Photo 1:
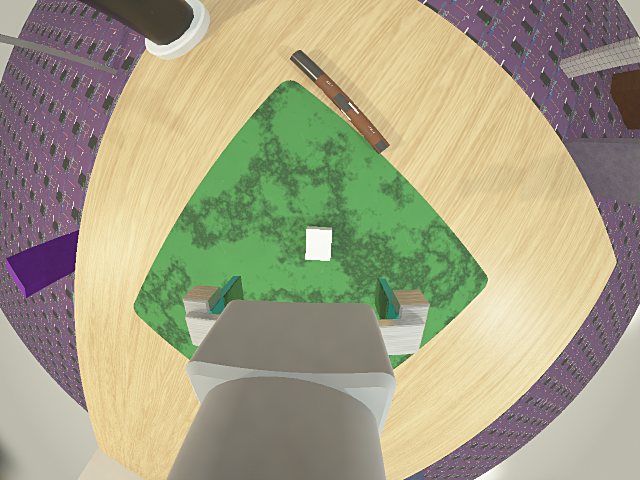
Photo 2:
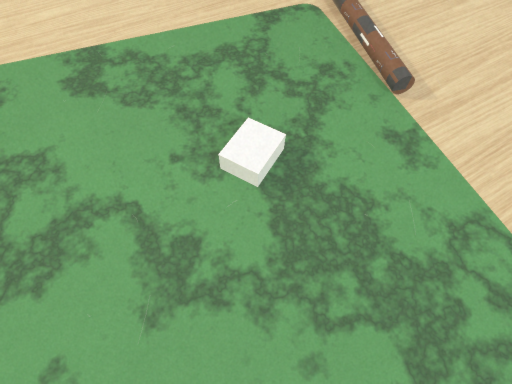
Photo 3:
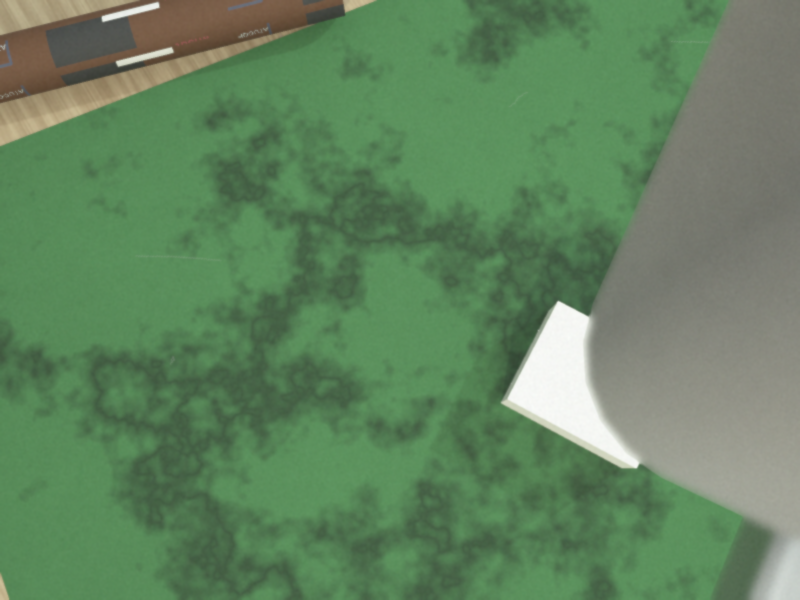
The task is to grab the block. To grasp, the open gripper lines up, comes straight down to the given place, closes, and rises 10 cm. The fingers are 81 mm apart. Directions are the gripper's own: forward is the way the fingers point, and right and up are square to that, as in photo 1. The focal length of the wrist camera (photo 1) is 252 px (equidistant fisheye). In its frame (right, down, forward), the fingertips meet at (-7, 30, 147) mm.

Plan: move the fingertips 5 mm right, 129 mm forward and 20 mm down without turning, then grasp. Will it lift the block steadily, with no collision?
Yes.

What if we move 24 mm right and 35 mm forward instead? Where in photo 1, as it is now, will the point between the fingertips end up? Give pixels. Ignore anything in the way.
(343, 269)

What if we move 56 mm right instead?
(399, 290)
